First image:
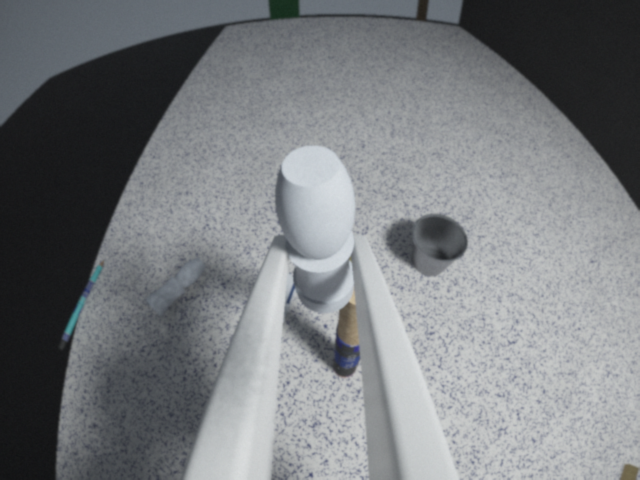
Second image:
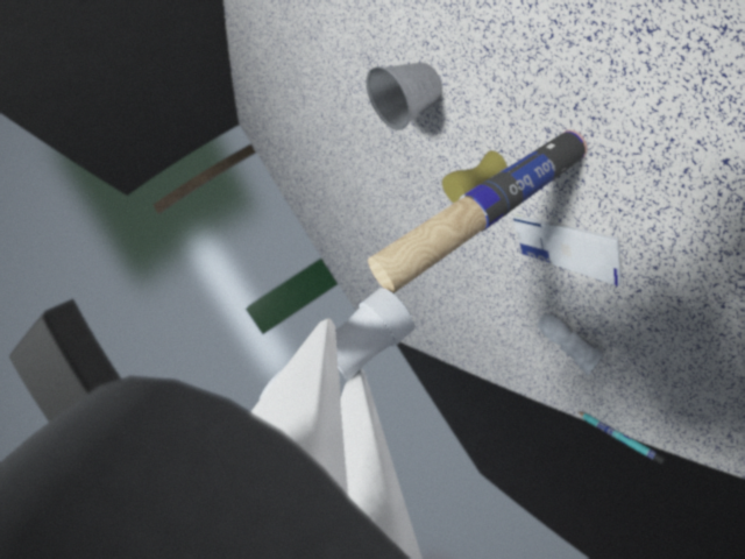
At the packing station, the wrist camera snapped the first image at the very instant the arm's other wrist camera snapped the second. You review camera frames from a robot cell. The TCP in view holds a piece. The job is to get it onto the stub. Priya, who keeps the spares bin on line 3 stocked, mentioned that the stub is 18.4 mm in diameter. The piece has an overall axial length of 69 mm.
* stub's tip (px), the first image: (363, 286)
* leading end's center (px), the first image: (324, 286)
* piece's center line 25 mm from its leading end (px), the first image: (321, 257)
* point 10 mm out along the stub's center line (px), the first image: (365, 274)
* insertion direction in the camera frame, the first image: [0.02, 0.59, 0.81]
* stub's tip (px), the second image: (381, 276)
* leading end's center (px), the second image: (396, 309)
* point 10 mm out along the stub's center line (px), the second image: (362, 289)
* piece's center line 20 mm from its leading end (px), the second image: (361, 338)
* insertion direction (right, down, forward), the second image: [0.81, -0.55, 0.23]
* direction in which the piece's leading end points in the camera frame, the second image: [0.76, -0.58, 0.31]
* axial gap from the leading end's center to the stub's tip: 1.9 mm
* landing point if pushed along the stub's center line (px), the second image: (400, 307)
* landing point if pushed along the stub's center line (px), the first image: (324, 288)
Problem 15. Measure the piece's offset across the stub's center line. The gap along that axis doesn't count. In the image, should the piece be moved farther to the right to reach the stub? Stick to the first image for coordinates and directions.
Yes
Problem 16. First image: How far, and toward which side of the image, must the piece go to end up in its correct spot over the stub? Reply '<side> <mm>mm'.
right 15.7mm
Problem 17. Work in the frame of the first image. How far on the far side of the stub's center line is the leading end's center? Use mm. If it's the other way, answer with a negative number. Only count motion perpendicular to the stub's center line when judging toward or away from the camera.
-2.7
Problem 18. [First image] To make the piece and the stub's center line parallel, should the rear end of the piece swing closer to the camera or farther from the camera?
farther
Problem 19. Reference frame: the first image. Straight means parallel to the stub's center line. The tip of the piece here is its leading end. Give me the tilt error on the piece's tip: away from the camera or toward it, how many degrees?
Away from the camera, 5°
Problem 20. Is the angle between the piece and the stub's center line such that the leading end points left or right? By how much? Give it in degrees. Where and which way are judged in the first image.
2° right
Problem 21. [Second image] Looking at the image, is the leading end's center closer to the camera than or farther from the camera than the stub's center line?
farther
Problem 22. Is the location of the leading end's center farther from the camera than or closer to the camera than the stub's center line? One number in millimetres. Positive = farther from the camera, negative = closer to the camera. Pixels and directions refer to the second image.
3.6
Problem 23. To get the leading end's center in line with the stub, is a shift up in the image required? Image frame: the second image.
yes
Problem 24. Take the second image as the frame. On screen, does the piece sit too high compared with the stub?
No
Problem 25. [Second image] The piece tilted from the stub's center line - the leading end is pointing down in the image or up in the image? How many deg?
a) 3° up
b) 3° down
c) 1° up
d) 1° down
a
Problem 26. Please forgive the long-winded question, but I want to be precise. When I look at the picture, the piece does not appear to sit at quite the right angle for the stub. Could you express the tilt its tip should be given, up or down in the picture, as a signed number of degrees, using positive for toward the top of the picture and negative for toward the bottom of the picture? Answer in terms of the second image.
-3°
